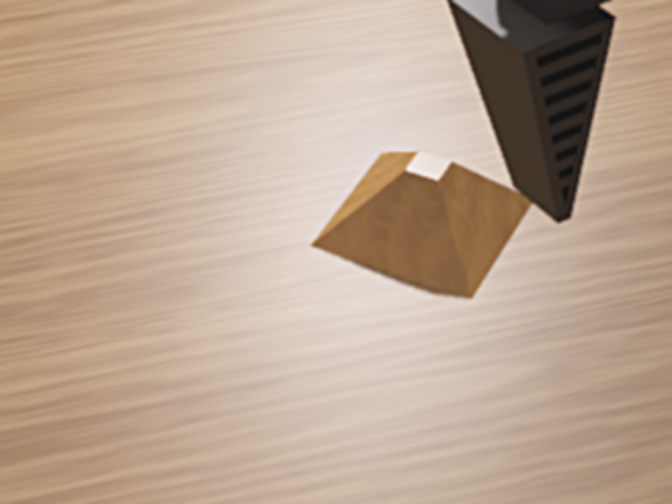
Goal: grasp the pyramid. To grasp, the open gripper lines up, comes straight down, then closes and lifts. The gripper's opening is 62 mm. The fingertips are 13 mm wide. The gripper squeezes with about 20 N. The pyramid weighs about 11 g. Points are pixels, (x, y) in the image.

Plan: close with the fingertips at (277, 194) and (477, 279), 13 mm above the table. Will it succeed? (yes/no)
no
